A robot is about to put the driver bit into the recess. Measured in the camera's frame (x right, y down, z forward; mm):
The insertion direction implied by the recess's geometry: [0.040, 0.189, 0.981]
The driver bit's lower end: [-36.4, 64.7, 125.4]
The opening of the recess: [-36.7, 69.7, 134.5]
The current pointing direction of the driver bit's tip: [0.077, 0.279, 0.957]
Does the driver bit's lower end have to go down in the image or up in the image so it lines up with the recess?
Down
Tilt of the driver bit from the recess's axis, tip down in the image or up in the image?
Down
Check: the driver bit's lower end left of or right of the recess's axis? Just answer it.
Right
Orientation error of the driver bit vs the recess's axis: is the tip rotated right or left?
Right
